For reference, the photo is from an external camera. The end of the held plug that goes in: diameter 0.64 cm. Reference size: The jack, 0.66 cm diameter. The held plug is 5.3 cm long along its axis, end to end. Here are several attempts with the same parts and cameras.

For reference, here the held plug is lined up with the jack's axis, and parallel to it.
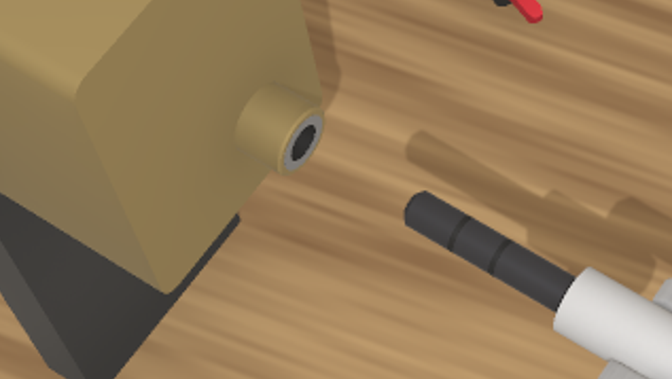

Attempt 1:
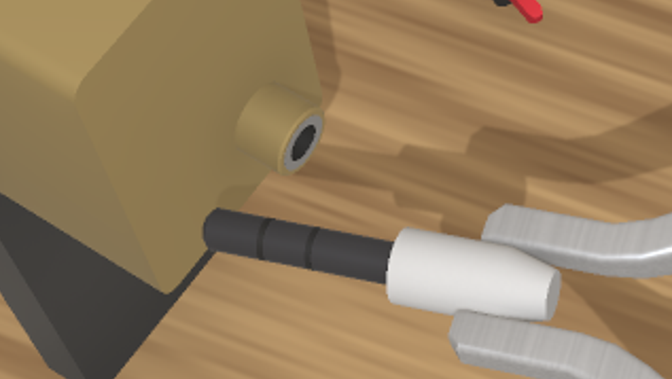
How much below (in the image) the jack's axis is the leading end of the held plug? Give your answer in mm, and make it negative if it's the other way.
18.5
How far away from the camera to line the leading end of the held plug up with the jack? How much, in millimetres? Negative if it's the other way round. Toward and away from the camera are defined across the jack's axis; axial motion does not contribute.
23.4
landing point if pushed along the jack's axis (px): [187, 214]
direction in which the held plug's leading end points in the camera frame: [-0.95, -0.19, 0.24]

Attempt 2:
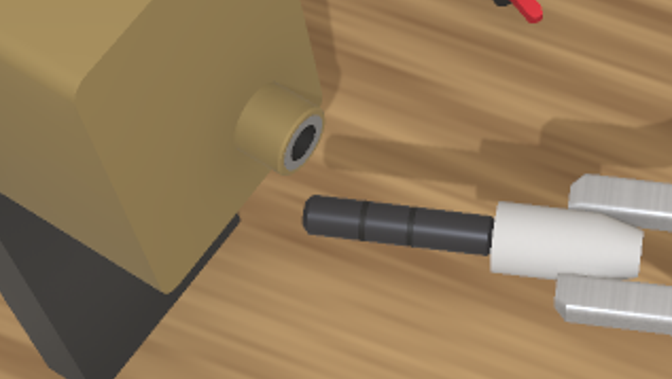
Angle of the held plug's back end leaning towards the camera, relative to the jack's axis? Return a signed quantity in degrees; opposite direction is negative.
-11
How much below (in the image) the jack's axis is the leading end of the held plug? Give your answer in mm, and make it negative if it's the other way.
9.5
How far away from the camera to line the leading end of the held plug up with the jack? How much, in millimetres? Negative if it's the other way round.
3.1
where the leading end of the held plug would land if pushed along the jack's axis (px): [266, 190]
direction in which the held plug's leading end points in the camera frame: [-0.99, -0.12, 0.05]

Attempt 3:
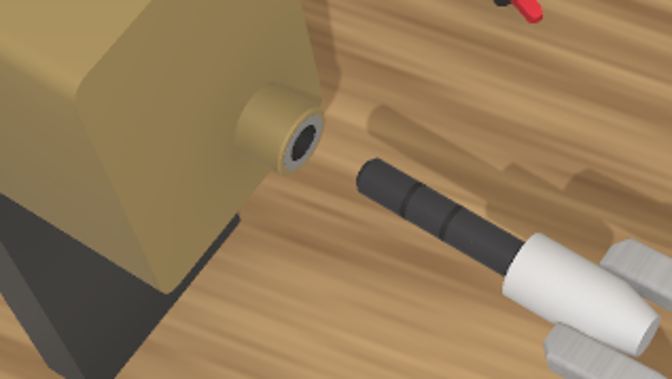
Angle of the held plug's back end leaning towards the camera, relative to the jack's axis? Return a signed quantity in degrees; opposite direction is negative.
0
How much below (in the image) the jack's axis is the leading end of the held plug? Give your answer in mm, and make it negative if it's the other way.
-0.8
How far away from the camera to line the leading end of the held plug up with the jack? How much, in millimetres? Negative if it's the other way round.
-1.2
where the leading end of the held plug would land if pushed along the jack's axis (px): [308, 140]
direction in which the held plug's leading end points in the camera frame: [-0.84, -0.49, 0.25]

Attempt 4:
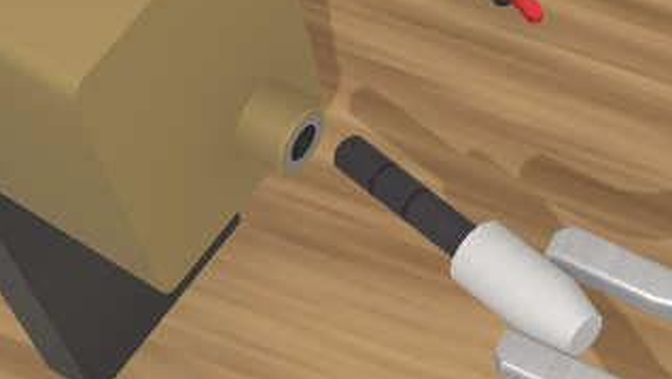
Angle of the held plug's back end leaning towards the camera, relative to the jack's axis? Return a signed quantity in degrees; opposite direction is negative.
11
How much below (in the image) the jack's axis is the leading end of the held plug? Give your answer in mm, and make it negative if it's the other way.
-2.4
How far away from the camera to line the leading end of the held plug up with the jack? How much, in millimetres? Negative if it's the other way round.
-1.1
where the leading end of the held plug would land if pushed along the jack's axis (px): [313, 130]
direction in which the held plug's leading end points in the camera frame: [-0.71, -0.56, 0.43]

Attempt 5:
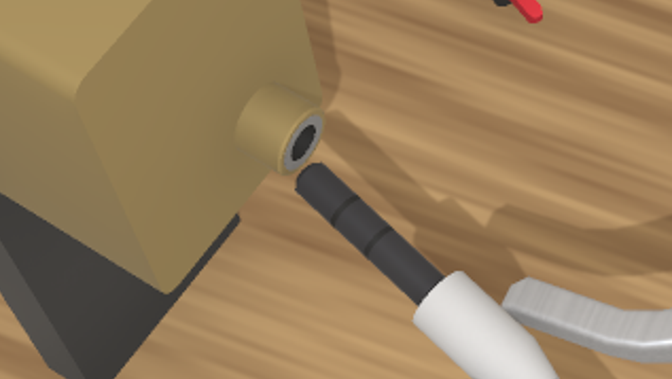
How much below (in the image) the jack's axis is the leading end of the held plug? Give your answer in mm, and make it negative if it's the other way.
4.1
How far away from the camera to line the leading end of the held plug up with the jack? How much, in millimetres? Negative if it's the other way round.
-1.5
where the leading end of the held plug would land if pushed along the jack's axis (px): [293, 166]
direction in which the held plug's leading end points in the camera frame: [-0.72, -0.66, 0.23]

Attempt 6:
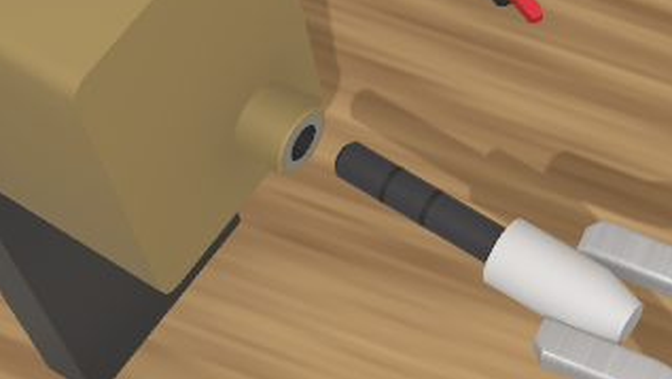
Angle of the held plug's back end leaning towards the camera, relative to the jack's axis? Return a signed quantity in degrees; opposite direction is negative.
-1
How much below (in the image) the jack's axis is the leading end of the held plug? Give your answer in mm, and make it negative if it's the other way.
-1.3
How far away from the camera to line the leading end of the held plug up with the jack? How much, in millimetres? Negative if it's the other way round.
4.6
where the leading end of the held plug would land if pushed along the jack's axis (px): [297, 129]
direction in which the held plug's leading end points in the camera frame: [-0.84, -0.50, 0.24]

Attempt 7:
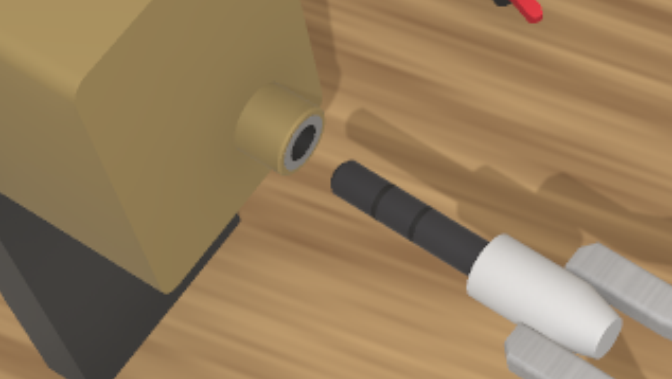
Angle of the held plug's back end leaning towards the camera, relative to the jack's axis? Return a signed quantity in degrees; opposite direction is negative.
5
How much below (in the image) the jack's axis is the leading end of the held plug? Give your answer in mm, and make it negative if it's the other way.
1.5
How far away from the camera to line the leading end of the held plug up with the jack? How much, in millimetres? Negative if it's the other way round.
-4.0
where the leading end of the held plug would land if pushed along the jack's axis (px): [307, 155]
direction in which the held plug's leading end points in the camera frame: [-0.80, -0.49, 0.33]
